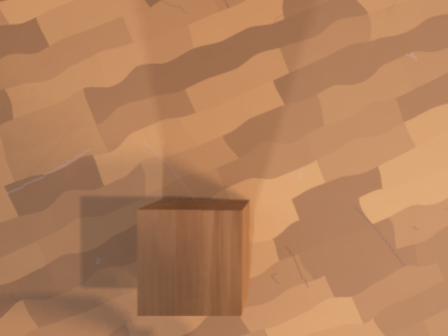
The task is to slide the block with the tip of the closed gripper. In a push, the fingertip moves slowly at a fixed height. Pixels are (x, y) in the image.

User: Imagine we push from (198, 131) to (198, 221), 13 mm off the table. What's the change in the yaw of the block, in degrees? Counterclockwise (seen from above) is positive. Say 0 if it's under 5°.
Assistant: 0

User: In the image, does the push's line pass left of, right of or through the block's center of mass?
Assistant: Through it

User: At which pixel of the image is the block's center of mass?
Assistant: (198, 252)

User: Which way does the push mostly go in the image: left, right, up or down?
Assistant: down
